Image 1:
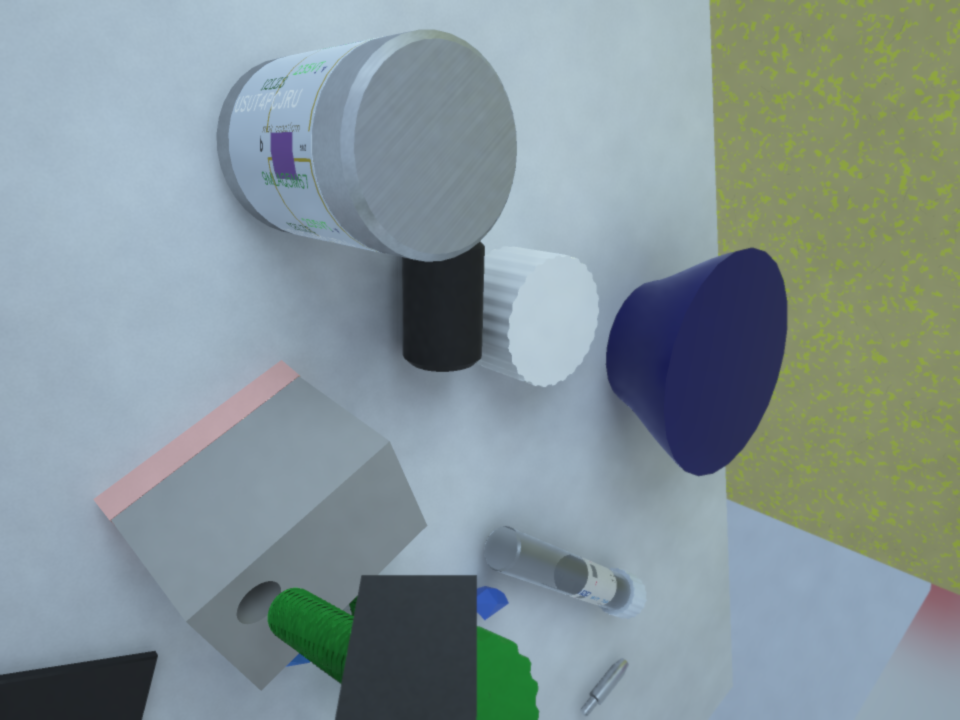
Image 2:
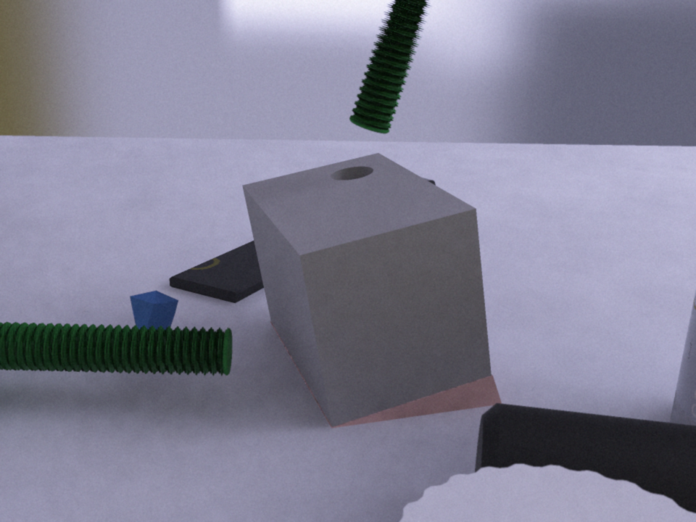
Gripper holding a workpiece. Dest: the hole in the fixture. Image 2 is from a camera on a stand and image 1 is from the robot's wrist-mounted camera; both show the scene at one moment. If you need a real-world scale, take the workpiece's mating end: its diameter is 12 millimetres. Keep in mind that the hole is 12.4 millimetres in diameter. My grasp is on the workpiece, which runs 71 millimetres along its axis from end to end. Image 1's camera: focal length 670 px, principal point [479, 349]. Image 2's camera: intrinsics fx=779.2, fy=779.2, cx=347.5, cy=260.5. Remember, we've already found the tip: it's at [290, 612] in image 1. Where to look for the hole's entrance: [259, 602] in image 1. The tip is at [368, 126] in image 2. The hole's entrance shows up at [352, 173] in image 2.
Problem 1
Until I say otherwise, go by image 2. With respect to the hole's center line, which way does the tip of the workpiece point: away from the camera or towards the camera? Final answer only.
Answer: towards

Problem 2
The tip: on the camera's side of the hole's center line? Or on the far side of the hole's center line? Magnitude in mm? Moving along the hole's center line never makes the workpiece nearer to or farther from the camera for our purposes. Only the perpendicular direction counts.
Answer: camera's side, 1.8 mm

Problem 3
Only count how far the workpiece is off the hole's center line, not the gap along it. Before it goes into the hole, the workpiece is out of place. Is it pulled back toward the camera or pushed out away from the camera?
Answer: Pulled back

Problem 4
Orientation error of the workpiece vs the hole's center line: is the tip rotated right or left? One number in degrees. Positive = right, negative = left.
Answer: -26

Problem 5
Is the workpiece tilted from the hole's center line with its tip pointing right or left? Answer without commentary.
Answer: left
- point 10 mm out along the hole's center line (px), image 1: [280, 626]
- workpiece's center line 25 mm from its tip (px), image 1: [339, 643]
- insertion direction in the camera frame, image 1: [-0.71, -0.37, 0.60]
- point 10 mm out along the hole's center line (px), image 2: [346, 138]
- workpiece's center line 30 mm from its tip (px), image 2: [404, 17]
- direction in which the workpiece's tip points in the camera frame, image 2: [-0.31, 0.89, 0.34]
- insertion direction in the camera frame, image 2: [0.15, 0.91, 0.38]
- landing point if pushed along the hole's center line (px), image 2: [375, 171]
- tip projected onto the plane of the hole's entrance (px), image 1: [262, 580]

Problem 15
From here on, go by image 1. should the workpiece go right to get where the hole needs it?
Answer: no

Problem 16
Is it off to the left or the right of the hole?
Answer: right
